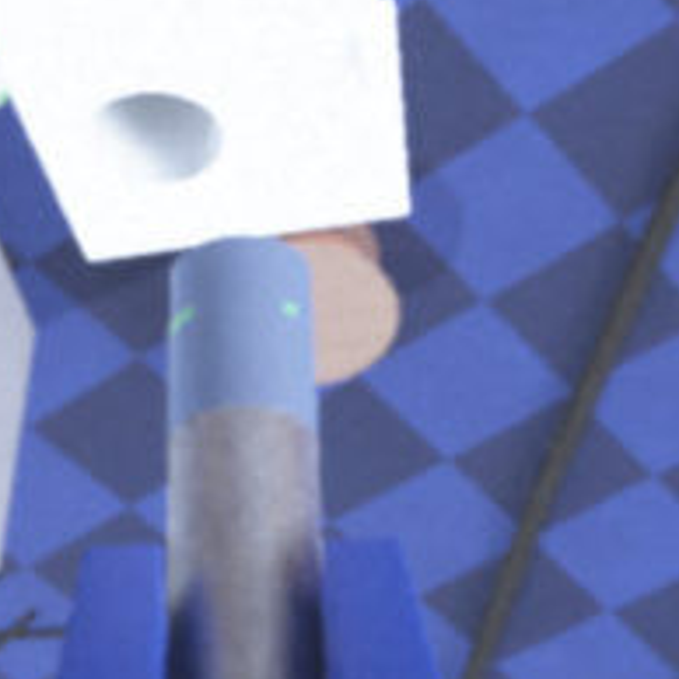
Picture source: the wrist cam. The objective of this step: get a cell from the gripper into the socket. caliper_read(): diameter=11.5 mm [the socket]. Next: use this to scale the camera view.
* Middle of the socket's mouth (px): (154, 139)
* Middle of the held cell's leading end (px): (241, 272)
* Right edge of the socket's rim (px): (225, 140)
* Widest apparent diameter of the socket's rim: 143 px
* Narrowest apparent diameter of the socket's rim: 94 px
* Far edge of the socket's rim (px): (155, 185)
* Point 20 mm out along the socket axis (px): (150, 346)
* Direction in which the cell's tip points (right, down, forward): [-0.02, -0.85, 0.53]
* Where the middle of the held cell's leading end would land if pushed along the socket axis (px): (239, 123)
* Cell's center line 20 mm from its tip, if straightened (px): (244, 503)

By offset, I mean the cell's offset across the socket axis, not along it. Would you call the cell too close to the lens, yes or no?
Yes

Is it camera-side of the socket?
Yes.

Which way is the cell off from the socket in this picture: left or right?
right

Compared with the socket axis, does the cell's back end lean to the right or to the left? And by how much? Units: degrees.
0°
